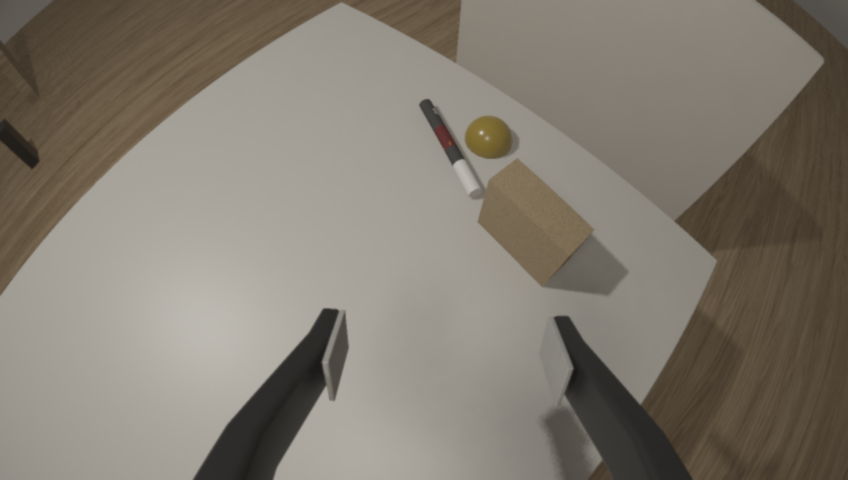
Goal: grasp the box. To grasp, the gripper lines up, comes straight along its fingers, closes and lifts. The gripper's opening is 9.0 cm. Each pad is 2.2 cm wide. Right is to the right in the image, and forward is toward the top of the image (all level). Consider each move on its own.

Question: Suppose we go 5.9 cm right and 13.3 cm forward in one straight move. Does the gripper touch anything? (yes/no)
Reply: no

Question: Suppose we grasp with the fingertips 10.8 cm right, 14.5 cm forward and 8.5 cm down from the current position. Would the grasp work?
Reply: No

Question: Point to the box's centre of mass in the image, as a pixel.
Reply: (531, 225)

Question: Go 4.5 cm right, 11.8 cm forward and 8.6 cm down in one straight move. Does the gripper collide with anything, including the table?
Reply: No

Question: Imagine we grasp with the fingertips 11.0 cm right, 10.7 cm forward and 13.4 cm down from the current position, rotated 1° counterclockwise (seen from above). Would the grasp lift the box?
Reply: Yes.

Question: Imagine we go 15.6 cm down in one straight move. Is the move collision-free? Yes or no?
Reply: Yes

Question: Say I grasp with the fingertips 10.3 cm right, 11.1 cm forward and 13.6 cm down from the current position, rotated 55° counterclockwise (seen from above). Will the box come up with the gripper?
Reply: Yes.

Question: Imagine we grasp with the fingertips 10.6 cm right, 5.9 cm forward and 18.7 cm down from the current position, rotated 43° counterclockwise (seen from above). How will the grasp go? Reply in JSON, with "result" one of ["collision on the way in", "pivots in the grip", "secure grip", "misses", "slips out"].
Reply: {"result": "collision on the way in"}

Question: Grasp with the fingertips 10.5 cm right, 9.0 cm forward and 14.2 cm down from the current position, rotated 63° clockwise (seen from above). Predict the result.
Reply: A finger hits the box on the way in.

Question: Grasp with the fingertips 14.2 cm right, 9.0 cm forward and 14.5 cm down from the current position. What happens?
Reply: A finger hits the box on the way in.

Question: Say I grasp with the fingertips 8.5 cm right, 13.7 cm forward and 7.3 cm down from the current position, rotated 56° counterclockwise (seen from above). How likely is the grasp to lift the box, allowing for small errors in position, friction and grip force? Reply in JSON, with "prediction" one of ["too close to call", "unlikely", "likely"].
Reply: {"prediction": "unlikely"}
